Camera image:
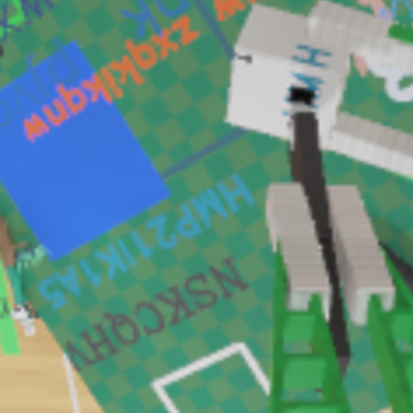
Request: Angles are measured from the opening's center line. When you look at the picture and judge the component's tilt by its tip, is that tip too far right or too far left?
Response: The tip is too far left.
